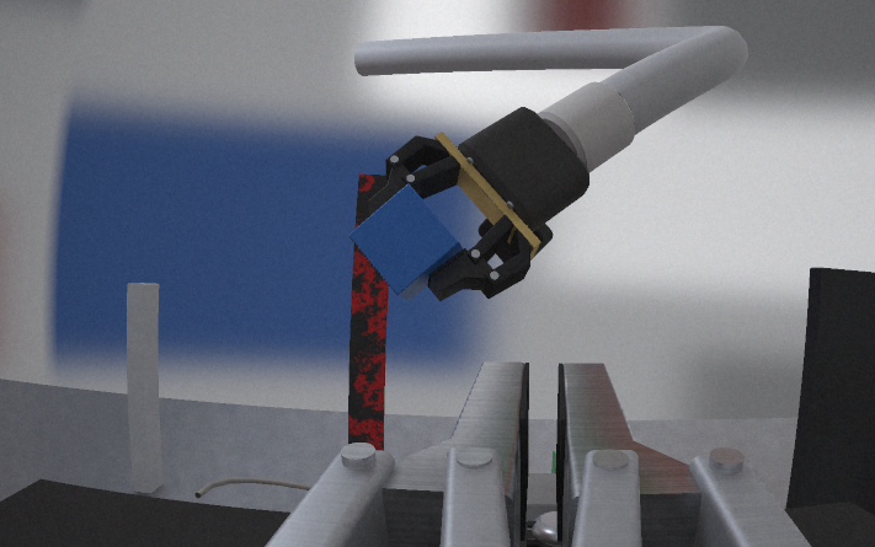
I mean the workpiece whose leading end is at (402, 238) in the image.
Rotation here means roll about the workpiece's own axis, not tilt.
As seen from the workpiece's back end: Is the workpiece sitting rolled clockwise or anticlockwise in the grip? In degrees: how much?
0 deg
